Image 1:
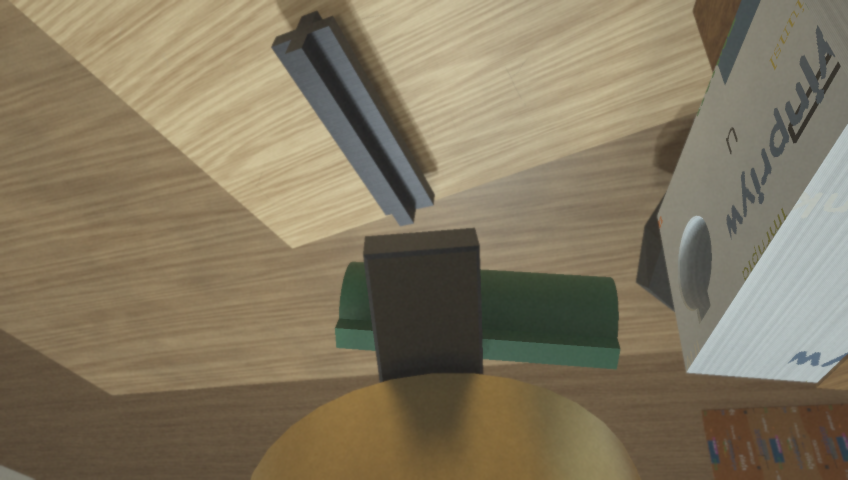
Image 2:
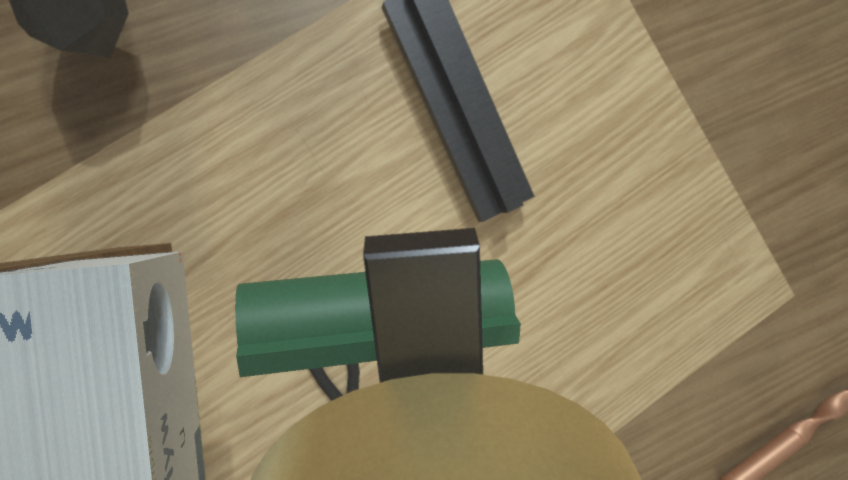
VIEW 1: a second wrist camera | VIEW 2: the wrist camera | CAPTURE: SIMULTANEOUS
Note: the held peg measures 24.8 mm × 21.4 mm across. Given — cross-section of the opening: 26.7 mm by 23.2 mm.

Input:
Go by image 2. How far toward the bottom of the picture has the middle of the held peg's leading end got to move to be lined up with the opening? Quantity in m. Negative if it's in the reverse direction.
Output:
-0.0026
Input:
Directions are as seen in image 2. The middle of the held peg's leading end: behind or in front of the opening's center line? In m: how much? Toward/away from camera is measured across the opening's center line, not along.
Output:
0.0188 m in front
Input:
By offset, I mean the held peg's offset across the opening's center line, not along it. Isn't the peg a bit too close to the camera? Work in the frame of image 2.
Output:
Yes
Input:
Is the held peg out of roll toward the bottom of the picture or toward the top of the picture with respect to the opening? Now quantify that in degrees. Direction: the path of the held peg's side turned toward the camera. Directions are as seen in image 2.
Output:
24° down
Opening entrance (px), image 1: [693, 263]
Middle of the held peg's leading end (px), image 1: [608, 322]
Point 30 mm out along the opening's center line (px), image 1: [572, 256]
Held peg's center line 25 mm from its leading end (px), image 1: [502, 314]
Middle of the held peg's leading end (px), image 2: [242, 329]
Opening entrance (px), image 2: [161, 327]
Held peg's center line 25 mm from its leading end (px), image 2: [350, 317]
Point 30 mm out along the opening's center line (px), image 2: [280, 314]
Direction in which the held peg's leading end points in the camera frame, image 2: [-0.98, 0.09, -0.17]
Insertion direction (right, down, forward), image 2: [-0.98, 0.09, -0.17]
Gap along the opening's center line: 0.0224 m
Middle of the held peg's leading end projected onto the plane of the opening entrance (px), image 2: [140, 340]
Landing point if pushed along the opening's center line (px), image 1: [707, 328]
